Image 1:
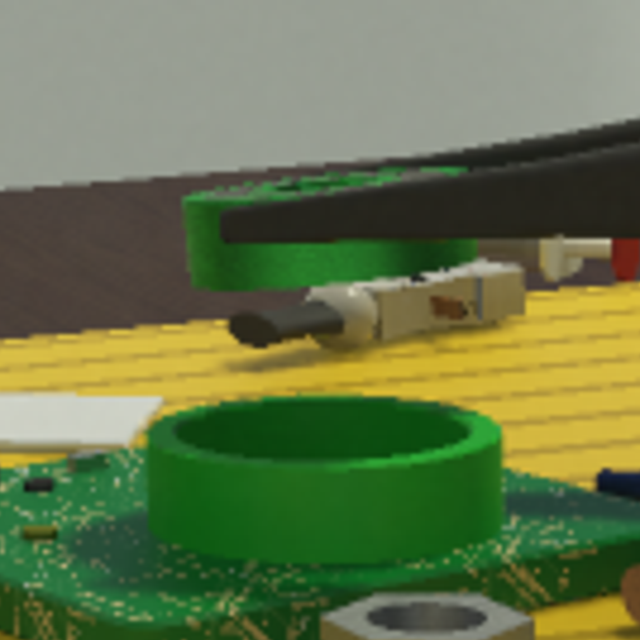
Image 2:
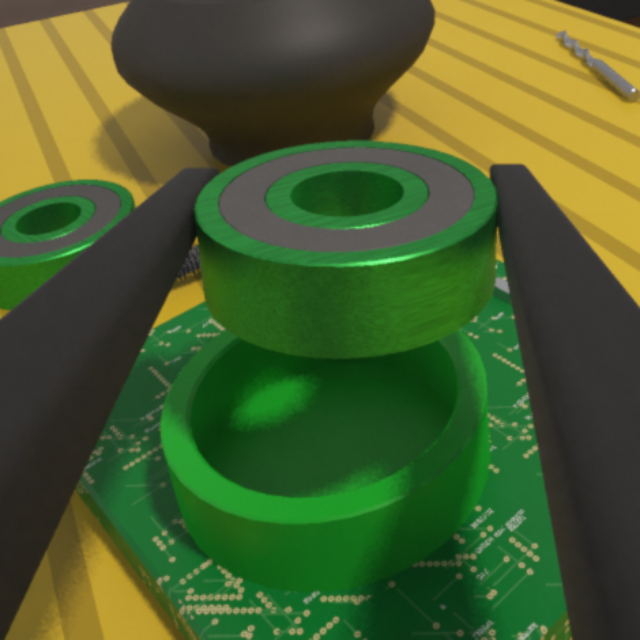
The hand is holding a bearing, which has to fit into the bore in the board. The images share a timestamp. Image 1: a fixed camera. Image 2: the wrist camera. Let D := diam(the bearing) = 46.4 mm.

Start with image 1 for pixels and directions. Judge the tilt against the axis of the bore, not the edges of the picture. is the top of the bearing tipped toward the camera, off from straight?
no
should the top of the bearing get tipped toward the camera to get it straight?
yes
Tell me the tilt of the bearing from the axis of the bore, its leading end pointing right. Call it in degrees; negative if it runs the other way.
5
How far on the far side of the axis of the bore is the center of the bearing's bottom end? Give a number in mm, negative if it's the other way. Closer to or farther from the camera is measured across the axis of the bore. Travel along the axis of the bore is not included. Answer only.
7.3
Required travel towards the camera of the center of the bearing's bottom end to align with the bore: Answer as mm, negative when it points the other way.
7.3
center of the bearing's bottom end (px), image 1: (333, 271)
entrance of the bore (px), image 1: (321, 429)
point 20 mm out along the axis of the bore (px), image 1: (318, 307)
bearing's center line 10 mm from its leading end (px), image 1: (327, 211)
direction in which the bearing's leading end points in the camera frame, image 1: [0.11, 0.99, 0.02]
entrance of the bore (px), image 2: (324, 387)
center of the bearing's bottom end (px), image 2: (350, 274)
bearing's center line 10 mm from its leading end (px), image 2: (348, 217)
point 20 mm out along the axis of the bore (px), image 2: (309, 293)
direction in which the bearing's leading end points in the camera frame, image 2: [0.01, 0.93, 0.36]
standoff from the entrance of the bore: 24.6 mm
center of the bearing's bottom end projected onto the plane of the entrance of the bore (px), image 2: (366, 391)
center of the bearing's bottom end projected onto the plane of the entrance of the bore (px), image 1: (337, 419)
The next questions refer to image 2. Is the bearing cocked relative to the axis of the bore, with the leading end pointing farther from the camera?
no
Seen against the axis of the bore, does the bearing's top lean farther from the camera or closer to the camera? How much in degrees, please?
farther, 4°
